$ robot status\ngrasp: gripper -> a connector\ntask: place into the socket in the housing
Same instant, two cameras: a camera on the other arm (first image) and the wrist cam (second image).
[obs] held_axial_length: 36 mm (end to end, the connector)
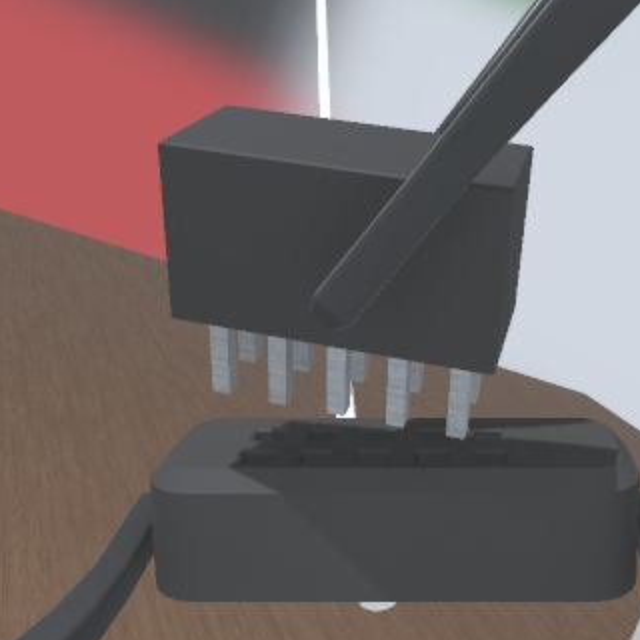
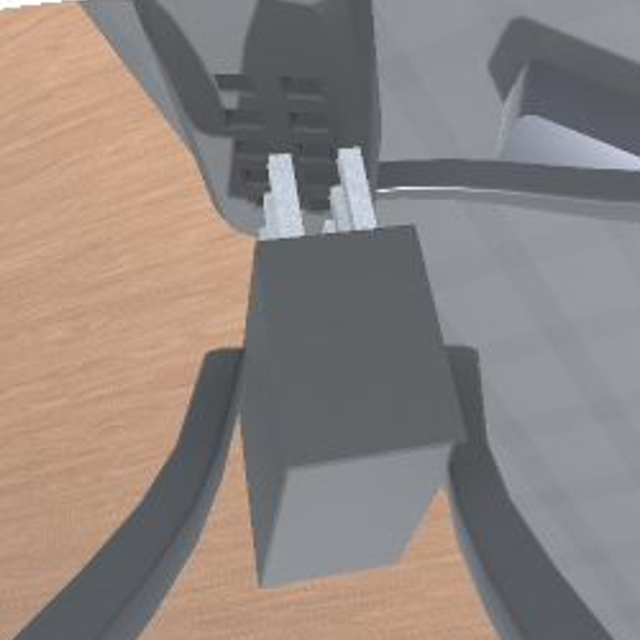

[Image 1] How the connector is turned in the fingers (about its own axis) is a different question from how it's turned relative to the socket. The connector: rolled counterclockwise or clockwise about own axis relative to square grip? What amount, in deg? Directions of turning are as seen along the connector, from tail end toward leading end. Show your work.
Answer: Across its leading end, its midline runs from (230, 370) to (471, 415)
Square in the fingers, that would run from (222, 382) to (474, 402)
So it's rolled about 10° clockwise
So: Clockwise, 10°

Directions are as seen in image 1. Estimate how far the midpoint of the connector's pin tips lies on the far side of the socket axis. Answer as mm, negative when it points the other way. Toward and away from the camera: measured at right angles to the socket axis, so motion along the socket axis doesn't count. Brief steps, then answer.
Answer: Image 1: leading end at (348, 392), socket at (375, 445)
Image 2: leading end at (301, 228), socket at (283, 152)
Let g be the gap along the axis, d the offset away from image 1's camera, and s the offset to the right in image 1
s ≈ -3.7 mm
In image 1 it looks 7.1 mm out along the axis: 0.93 g + 0.38 d + 0.01 s = 7.1
In image 2 it looks 3.7 mm across the axis (right is positive): -0.95 d - 0.3 s = 3.7
Solving: g = 8.8 mm, d = -2.7 mm
So: -2.7

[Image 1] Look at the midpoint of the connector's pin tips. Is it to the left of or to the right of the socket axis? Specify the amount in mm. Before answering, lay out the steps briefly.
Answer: Leading end at (348, 392), socket at (375, 445)
Gap along the axis ≈ 8.8 mm
Pushed straight in, it lands at (349, 453)
Its miss has a component of 26.4 px left
Scale that way ≈ 7.22 px/mm
Offset = 26.4 / 7.22 = 3.7 mm
So: Left, 3.7 mm

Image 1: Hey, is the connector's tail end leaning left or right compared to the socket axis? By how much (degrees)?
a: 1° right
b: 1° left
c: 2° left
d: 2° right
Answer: d

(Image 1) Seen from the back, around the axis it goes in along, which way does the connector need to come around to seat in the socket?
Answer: Counterclockwise

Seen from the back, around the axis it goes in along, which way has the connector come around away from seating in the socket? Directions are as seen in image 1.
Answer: Clockwise

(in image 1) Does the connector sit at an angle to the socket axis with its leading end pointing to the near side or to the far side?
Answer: Far side

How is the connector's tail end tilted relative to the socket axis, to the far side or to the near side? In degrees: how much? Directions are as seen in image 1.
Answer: Near side, 16°

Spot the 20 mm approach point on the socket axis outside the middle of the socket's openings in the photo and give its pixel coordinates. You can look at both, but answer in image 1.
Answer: (373, 306)

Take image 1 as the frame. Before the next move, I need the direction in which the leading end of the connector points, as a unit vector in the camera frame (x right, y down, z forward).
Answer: [-0.07, 0.91, 0.41]

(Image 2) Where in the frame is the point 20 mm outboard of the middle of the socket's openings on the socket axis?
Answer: (260, 304)

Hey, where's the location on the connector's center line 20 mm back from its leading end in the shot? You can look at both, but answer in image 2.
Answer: (327, 381)

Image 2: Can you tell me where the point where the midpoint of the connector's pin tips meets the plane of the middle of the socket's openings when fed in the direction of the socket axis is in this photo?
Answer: (309, 165)

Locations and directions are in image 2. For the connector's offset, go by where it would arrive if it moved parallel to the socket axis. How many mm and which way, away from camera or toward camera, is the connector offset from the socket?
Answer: 2.7 mm away from the camera.

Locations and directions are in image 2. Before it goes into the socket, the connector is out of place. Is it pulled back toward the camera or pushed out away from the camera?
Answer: Pushed out
